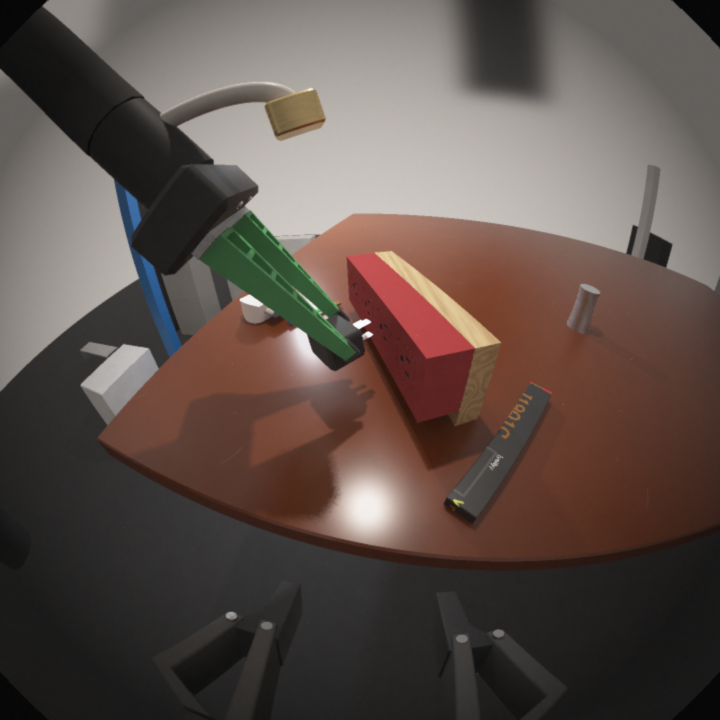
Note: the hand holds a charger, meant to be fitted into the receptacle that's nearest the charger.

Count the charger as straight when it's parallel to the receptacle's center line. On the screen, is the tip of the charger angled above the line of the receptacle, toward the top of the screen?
Yes
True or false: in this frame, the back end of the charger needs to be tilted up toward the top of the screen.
True
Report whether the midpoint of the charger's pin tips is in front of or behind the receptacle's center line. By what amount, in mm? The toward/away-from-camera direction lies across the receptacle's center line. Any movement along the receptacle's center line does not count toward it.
Can't tell exactly from this view: somewhere between 13.0 mm in front and 0.0 mm. A closer look or another angle would help.
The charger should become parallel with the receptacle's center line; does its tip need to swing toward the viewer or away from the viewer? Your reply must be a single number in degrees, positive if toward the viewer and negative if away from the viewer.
14
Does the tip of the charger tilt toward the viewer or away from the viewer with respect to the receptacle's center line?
away
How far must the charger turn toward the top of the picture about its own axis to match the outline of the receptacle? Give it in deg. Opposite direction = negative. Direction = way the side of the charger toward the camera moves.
0
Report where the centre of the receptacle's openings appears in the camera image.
(383, 330)
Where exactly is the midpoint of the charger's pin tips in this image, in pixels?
(366, 325)
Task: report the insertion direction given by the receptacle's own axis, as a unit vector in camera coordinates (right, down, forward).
[0.96, -0.19, 0.19]
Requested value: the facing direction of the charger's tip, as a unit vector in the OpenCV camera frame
[0.80, -0.47, 0.37]
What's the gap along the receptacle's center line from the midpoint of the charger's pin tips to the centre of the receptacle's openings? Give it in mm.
15.0 mm
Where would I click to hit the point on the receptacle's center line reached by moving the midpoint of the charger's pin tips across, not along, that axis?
(366, 333)
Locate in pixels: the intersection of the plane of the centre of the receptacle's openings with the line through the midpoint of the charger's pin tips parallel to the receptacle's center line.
(383, 322)
